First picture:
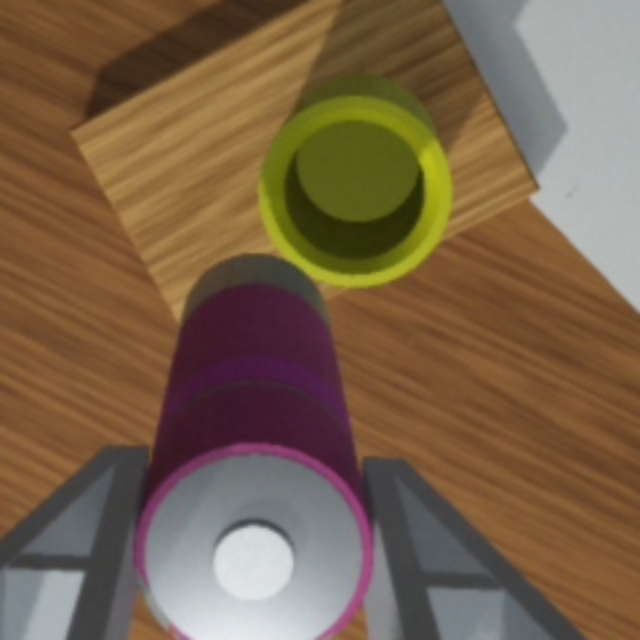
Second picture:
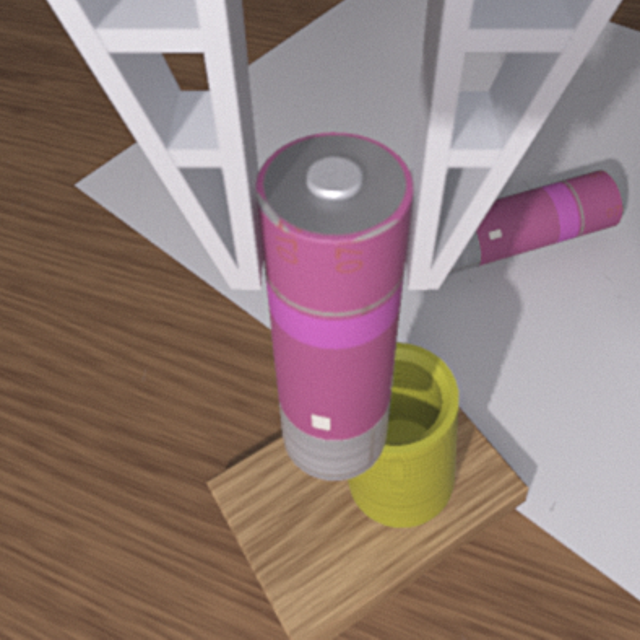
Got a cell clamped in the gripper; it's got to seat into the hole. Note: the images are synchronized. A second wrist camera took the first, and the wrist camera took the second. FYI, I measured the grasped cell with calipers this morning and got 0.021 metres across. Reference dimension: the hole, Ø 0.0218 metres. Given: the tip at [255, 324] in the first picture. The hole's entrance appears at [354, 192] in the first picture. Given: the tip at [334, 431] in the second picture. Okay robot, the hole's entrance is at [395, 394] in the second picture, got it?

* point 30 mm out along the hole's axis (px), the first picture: [349, 233]
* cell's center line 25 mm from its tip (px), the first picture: [254, 382]
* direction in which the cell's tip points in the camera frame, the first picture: [-0.02, -0.18, 0.98]
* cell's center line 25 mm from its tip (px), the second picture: [334, 365]
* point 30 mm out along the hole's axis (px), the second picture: [389, 319]
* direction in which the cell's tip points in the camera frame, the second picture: [0.00, 0.66, 0.75]
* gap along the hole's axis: 16.0 mm
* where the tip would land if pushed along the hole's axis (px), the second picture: [341, 466]
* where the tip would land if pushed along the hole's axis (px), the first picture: [265, 295]
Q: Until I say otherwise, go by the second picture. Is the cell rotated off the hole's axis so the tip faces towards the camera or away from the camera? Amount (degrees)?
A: 0.8° away
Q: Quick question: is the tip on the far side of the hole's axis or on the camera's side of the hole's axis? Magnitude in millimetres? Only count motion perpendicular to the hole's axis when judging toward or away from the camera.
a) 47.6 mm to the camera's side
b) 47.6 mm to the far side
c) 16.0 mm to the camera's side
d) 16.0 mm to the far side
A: c
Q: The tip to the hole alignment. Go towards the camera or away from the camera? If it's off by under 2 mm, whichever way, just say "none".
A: away
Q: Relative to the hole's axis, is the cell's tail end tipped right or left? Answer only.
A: right
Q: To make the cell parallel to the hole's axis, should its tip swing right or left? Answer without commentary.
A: right
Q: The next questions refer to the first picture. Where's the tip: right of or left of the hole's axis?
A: left
